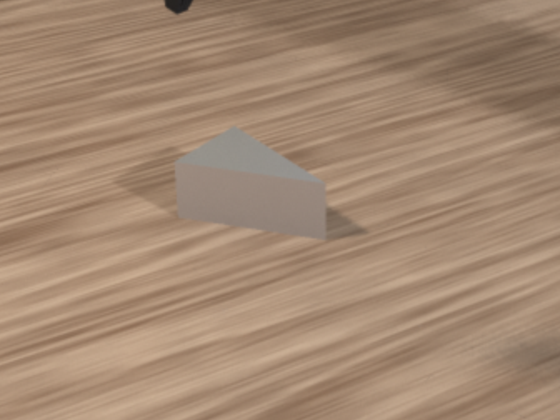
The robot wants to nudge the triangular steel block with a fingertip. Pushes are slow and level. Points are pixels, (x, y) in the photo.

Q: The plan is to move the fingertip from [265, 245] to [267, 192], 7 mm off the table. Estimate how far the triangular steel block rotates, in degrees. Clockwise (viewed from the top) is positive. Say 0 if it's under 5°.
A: -44

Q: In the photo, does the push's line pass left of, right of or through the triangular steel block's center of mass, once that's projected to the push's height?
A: Right of it

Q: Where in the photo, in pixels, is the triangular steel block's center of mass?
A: [244, 184]

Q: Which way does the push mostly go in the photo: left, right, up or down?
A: up
